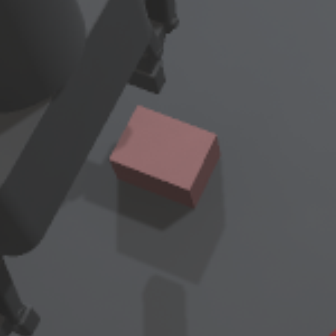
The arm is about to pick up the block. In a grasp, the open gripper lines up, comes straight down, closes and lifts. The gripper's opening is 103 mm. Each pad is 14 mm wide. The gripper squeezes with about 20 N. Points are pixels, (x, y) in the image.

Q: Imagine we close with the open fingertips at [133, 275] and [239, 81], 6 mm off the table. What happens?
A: It's held firmly, and lifts cleanly.
